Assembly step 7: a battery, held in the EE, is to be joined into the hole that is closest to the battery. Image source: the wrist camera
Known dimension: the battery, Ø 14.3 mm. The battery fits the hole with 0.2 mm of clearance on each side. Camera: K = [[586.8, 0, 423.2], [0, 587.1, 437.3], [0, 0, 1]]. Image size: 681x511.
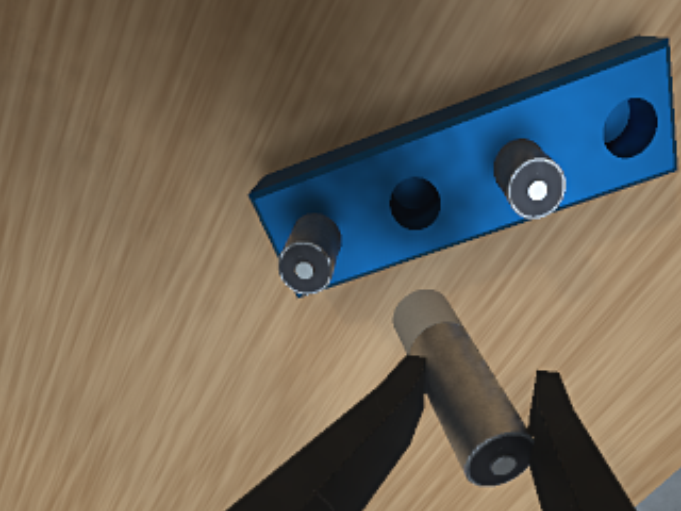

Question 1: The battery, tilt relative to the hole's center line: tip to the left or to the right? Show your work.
Tip at (421, 314)
50 mm back along its center line: (501, 461)
If it were straight, that would be at (429, 434)
The difference has a component of 73.1 px to the right
At about 5.65 px/mm, that's 73.1 / 5.65 = 12.9 mm
Its back end leans asin(12.9 / 50) = 15° that way, so its tip points to the left
So: left
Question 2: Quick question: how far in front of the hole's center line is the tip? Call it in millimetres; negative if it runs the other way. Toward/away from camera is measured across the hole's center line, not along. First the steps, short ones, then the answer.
Tip at (421, 314), hole at (415, 204)
Gap along the axis ≈ 45.1 mm
Pushed straight in, it lands at (416, 253)
Its miss has a component of 49.5 px away from the viewer
Scale that way ≈ 3.45 px/mm
Offset = 49.5 / 3.45 = 14.3 mm
So: -14.3
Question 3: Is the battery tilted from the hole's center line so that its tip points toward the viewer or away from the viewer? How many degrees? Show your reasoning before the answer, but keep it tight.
Tip at (421, 314)
50 mm back along its center line: (501, 461)
If it were straight, that would be at (429, 434)
The difference has a component of 40.7 px away from the viewer
At about 4.52 px/mm, that's 40.7 / 4.52 = 9.0 mm
Its back end leans asin(9.0 / 50) = 10° that way, so its tip points toward the viewer
So: 10 deg toward
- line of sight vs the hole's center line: 14 deg
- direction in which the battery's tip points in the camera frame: [-0.30, -0.68, 0.67]
